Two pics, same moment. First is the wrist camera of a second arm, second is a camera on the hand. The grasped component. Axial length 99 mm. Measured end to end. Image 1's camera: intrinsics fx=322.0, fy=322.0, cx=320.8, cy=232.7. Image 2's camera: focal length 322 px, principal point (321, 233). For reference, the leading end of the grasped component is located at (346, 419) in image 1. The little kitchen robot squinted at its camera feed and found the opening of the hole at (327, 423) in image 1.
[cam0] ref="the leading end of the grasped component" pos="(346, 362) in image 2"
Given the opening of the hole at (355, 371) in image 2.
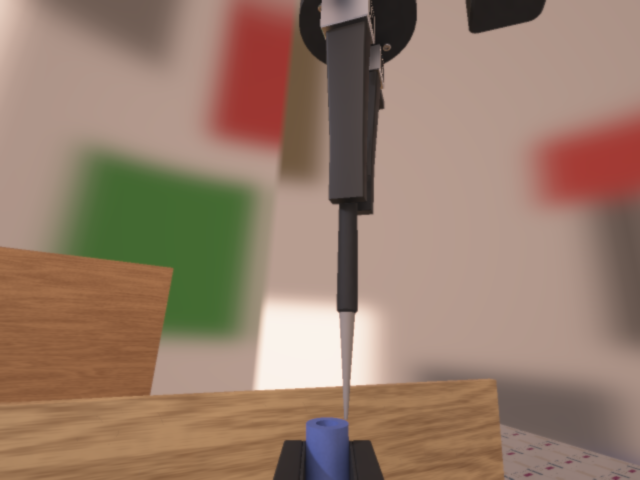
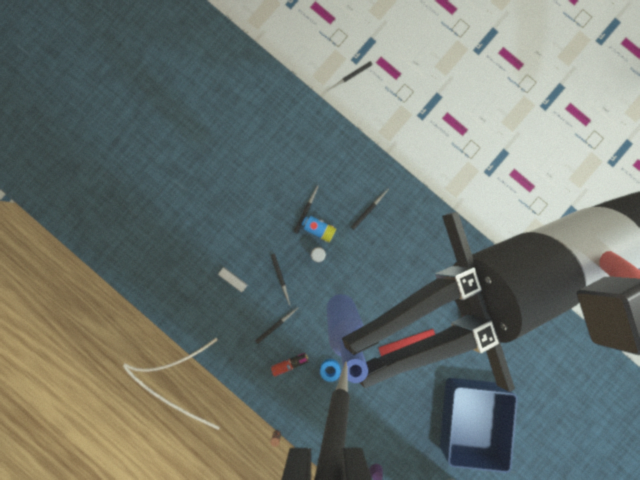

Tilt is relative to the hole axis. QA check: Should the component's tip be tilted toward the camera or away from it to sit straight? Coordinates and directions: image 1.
The tip should be tilted 8° away from the camera.

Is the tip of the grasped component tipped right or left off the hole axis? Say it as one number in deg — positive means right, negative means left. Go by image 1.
-2

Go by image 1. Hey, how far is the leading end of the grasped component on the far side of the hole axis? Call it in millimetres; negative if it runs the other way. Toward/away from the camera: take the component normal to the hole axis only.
4.2

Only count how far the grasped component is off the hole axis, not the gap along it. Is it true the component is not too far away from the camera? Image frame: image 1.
No
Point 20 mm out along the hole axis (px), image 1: (327, 361)
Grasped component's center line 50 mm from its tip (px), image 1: (347, 283)
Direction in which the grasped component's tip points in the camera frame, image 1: [-0.04, 0.91, -0.41]
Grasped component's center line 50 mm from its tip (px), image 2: (338, 411)
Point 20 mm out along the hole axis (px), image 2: (359, 388)
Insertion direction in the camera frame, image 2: [0.00, -0.04, 1.00]
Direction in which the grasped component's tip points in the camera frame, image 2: [0.14, -0.04, 0.99]
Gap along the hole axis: 0.2 mm
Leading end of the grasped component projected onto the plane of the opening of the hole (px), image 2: (346, 362)
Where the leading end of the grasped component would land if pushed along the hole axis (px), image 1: (346, 420)

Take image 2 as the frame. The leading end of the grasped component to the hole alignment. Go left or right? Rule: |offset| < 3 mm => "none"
Right
